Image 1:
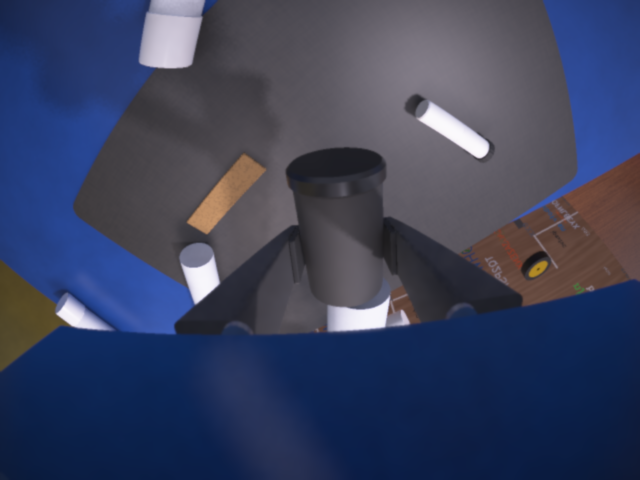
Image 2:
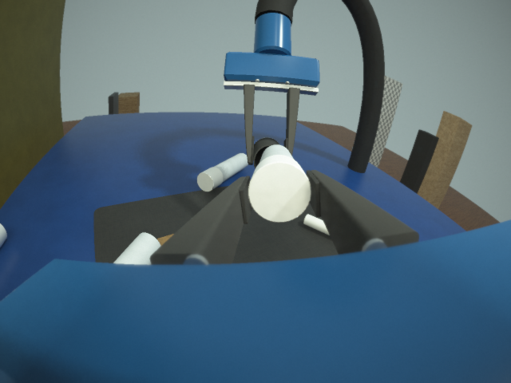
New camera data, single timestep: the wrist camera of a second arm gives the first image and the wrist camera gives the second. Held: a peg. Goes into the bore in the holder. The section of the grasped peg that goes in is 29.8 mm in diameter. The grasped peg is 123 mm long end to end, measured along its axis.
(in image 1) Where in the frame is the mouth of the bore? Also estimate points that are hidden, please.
[346, 281]
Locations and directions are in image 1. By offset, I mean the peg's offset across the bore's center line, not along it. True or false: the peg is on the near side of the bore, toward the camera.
True
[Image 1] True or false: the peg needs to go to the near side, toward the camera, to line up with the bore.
False
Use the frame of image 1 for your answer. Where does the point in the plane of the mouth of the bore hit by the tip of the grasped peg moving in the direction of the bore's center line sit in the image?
[358, 284]
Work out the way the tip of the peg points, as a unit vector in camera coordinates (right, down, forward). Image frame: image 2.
[0.07, -0.28, 0.96]
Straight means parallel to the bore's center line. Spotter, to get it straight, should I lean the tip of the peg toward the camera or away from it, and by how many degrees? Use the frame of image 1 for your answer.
Toward the camera, 3°
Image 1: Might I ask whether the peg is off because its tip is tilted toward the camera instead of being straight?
No
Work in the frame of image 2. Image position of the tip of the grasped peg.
[276, 159]
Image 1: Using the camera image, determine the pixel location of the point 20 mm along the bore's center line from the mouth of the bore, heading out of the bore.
[348, 310]
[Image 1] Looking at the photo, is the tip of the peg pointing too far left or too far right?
It's pointing too far right.
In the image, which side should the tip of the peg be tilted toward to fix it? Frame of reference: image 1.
Left
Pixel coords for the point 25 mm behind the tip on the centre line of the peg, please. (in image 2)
[276, 163]
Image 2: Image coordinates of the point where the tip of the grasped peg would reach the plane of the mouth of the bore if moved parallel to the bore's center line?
[276, 158]
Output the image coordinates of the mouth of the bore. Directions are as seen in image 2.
[270, 161]
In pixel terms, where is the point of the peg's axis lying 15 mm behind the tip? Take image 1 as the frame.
[357, 310]
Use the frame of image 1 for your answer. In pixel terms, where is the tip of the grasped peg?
[358, 288]
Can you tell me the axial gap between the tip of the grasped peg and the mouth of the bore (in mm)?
2
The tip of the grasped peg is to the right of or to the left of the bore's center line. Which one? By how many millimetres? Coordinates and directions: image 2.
6 mm right
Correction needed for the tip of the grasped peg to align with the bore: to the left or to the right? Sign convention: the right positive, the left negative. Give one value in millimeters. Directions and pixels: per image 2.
-6
